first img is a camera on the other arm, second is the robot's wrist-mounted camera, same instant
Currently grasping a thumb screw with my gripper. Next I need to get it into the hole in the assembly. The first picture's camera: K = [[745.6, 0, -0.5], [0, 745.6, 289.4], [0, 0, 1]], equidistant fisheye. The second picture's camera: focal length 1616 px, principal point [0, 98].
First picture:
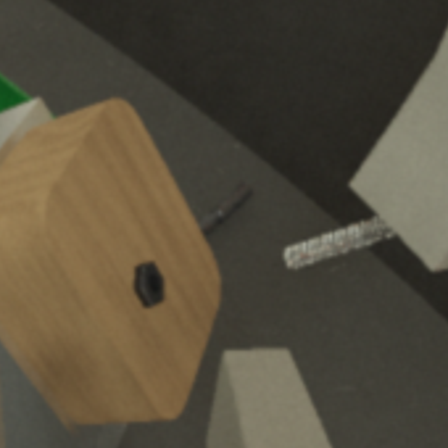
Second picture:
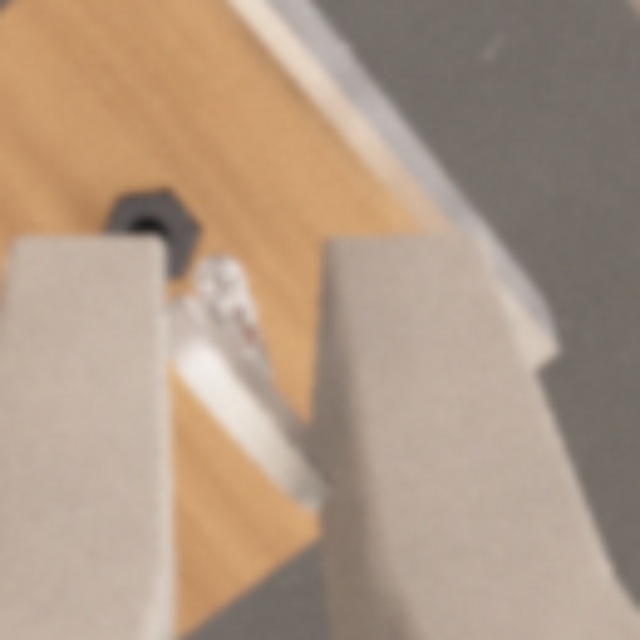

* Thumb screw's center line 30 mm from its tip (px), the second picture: [243, 385]
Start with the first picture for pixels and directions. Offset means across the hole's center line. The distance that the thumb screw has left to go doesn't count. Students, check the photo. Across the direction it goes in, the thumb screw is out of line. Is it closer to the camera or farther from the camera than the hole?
Closer
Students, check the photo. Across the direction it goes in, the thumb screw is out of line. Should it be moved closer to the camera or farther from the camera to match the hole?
Farther
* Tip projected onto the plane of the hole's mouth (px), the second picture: [275, 234]
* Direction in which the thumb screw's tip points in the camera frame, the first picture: [-0.57, 0.24, 0.79]
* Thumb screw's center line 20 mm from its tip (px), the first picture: [382, 227]
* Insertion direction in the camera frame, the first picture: [-0.74, 0.15, 0.66]
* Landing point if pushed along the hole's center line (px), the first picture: [123, 289]
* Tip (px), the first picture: [289, 258]
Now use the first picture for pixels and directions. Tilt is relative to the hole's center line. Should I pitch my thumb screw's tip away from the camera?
No.
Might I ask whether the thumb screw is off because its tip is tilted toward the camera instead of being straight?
No
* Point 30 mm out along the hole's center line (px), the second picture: [79, 270]
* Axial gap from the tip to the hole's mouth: 3.70 cm
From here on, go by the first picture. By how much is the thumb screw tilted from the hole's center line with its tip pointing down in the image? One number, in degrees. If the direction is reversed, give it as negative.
+7
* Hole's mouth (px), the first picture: [154, 283]
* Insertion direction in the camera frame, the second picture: [0.29, -0.01, 0.96]
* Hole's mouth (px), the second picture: [147, 238]
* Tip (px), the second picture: [218, 277]
